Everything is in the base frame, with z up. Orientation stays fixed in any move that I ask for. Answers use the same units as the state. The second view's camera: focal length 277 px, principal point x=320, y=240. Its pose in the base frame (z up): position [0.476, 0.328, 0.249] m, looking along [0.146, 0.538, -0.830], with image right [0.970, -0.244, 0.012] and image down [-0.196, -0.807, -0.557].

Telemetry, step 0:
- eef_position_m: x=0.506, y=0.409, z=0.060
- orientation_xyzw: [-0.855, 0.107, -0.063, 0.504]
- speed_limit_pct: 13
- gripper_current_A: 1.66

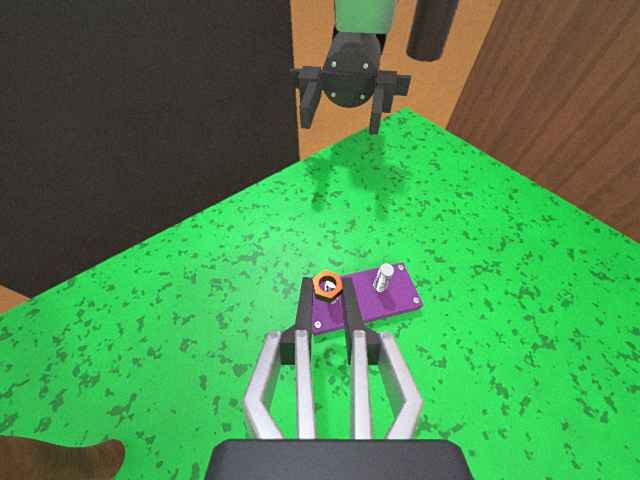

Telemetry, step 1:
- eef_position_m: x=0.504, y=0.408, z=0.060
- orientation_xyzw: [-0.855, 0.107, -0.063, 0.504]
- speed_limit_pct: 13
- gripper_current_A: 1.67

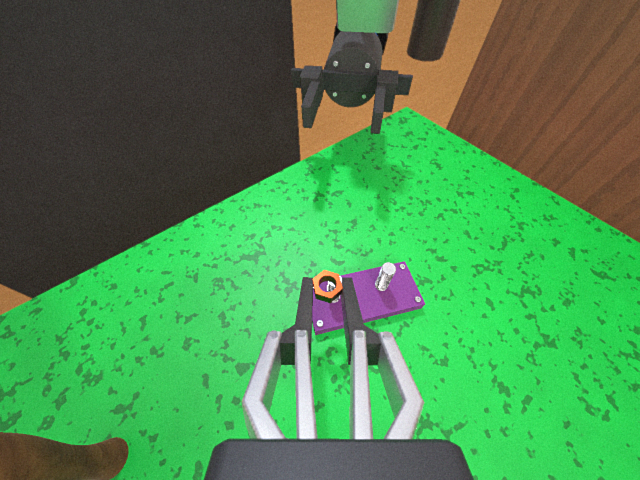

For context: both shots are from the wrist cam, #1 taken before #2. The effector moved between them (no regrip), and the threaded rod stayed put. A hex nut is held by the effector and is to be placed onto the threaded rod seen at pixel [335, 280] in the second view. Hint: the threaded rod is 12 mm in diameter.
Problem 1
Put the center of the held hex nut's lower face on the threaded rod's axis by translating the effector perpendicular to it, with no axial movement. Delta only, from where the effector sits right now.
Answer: x=0.011, y=0.013, z=0.000
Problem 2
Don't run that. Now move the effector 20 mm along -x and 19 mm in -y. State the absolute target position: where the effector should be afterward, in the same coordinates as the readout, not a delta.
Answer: x=0.484, y=0.389, z=0.060
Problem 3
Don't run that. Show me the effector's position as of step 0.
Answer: x=0.506, y=0.409, z=0.060
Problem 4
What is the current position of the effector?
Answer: x=0.504, y=0.408, z=0.060
